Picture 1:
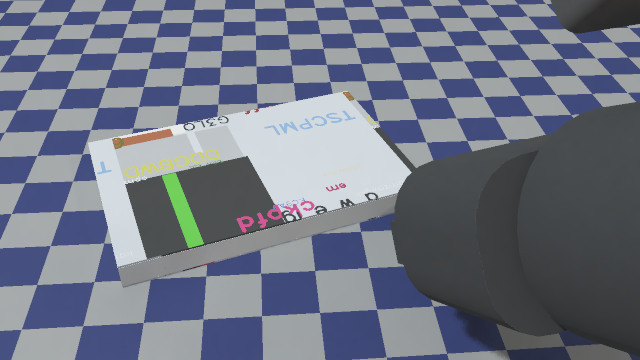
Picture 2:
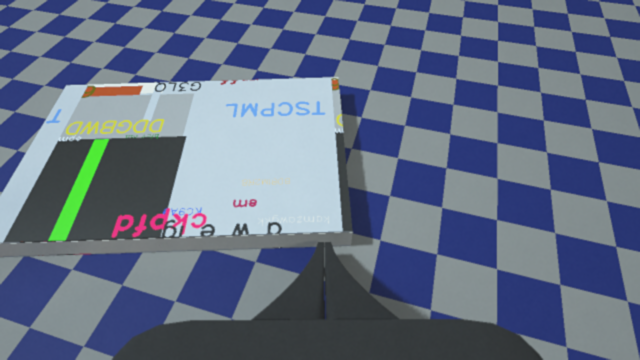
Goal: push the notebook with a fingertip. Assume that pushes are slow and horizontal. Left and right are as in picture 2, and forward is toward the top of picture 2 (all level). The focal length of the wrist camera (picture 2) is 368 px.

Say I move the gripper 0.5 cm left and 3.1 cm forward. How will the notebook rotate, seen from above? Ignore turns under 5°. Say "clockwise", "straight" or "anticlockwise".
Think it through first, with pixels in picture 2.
The push goes from [324, 254] to [313, 193].
In picture 2, it goes mostly up.
The center of mass is at [190, 155].
The push's line passes right of the center of mass.
Pushing up, right of the center of mass, turns it counterclockwise.
Answer: anticlockwise

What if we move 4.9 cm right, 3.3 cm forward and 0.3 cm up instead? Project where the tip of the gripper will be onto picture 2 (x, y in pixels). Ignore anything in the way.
[433, 184]
